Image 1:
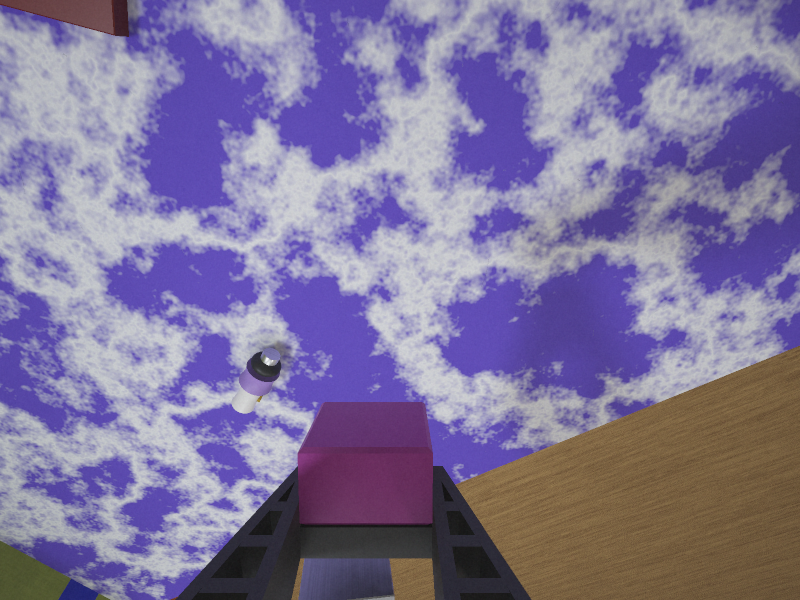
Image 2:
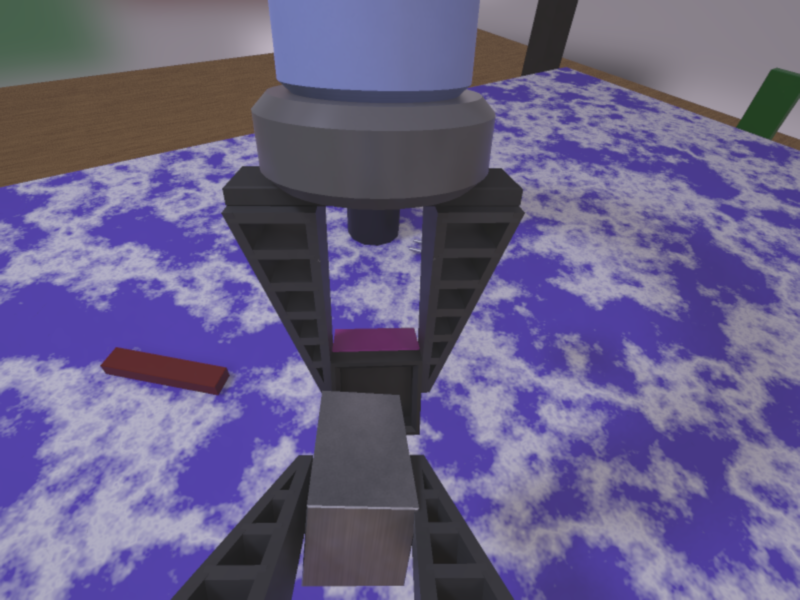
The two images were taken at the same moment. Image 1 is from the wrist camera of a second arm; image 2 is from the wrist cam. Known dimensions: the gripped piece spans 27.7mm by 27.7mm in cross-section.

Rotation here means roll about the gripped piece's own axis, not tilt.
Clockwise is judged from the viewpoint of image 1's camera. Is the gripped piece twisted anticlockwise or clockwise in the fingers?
Anticlockwise
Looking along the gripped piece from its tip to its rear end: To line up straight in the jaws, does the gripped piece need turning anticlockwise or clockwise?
Clockwise
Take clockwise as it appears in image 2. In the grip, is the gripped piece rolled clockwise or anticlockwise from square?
Clockwise
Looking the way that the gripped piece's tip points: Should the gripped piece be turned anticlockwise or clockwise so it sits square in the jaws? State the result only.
Anticlockwise
